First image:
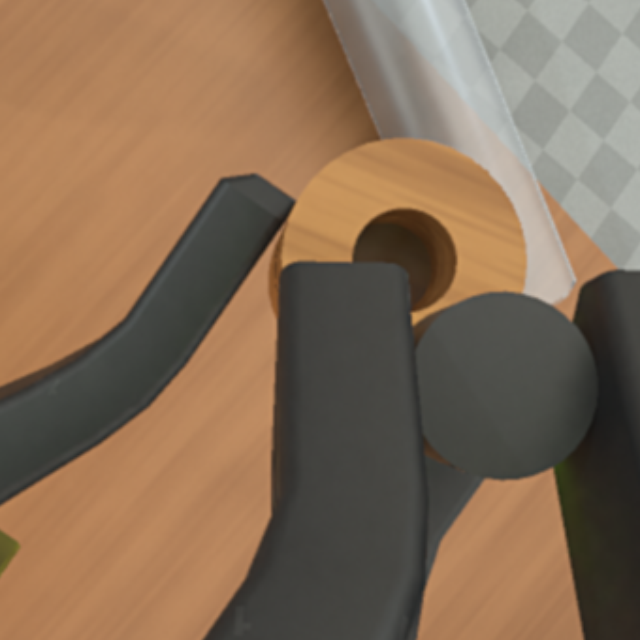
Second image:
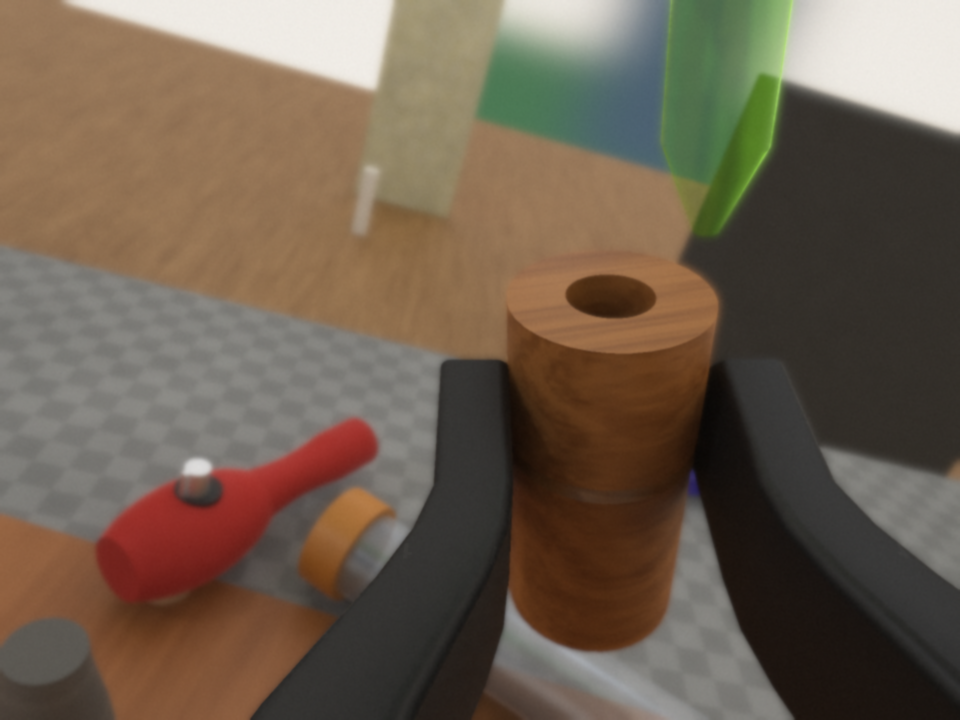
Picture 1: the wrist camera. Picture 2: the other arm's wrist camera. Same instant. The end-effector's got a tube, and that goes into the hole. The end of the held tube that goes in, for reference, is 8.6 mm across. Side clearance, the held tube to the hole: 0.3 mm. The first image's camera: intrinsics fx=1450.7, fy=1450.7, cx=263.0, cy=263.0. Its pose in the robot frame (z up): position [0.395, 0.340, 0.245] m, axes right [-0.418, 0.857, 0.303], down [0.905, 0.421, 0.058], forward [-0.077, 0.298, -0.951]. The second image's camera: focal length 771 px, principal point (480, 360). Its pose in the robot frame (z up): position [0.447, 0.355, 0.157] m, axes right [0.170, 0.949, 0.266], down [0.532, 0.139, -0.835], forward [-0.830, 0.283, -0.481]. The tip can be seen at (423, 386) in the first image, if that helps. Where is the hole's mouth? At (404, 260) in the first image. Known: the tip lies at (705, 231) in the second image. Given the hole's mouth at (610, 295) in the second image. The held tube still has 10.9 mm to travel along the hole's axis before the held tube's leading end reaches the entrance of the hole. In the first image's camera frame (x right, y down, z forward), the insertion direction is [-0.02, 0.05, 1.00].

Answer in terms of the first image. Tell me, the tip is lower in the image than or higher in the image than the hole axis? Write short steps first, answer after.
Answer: Tip at (423, 386), hole at (404, 260)
Gap along the axis ≈ 10.9 mm
Pushed straight in, it lands at (406, 382)
Its miss has a component of 121.9 px down in the image
Scale that way ≈ 11.47 px/mm
Offset = 121.9 / 11.47 = 10.6 mm
So: lower
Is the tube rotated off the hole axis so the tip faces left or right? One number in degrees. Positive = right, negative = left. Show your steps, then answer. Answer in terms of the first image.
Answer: Tip at (423, 386)
30 mm back along its center line: (484, 385)
If it were straight, that would be at (491, 401)
The difference has a component of 7.6 px left
At about 16.89 px/mm, that's 7.6 / 16.89 = 0.4 mm
Its tail end leans asin(0.4 / 30) = 1° that way, so its tip points right
So: +1
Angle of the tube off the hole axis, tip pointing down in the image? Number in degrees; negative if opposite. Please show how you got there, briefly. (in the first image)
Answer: Tip at (423, 386)
30 mm back along its center line: (484, 385)
If it were straight, that would be at (491, 401)
The difference has a component of 16.2 px up in the image
At about 17.02 px/mm, that's 16.2 / 17.02 = 1.0 mm
Its tail end leans asin(1.0 / 30) = 2° that way, so its tip points down in the image
So: +2
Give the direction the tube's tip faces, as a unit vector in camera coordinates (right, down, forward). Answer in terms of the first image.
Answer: [-0.01, 0.09, 1.00]
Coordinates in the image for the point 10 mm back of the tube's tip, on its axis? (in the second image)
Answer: (718, 113)
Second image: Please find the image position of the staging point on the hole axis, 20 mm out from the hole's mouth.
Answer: (625, 96)
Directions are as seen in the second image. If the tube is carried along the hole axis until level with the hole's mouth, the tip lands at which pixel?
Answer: (689, 339)
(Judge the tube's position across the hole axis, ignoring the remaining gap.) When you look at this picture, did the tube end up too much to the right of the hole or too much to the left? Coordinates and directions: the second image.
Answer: right
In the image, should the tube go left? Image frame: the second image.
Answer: Yes
